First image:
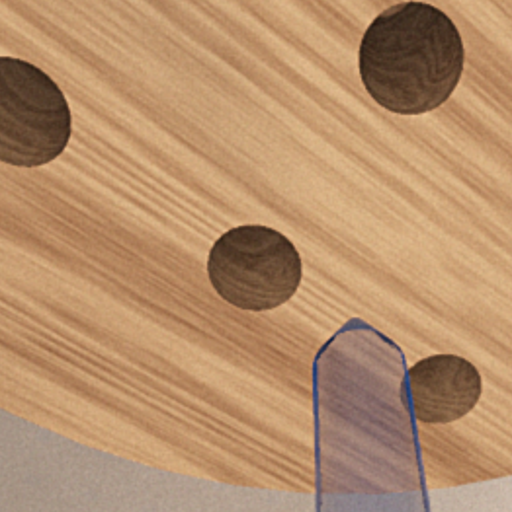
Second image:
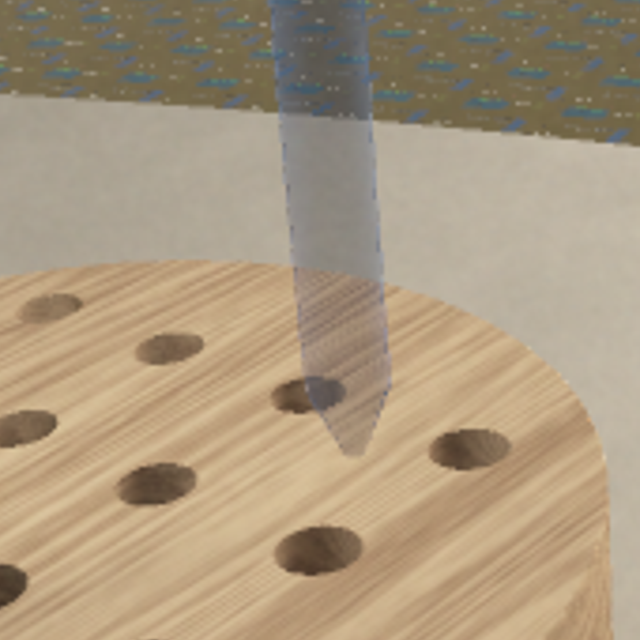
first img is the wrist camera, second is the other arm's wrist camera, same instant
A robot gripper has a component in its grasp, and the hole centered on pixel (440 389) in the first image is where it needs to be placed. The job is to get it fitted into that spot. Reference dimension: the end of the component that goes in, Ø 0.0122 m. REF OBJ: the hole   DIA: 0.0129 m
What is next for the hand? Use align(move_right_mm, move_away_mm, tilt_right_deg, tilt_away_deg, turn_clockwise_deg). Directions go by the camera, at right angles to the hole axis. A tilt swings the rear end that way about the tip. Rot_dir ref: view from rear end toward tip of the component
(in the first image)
align(10.5, 18.1, 1, -1, 0)
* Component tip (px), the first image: (355, 327)
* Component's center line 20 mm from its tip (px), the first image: (363, 412)
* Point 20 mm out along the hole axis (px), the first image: (459, 469)
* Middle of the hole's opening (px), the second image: (469, 448)
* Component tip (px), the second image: (354, 452)
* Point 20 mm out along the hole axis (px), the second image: (460, 330)
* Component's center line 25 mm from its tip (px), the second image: (340, 295)
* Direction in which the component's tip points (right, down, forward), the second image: [0.00, 0.84, 0.54]
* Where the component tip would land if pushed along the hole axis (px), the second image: (359, 499)
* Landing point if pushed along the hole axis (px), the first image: (352, 299)
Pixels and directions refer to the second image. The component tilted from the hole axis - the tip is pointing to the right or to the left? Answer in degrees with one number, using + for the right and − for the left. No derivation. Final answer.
-0.6
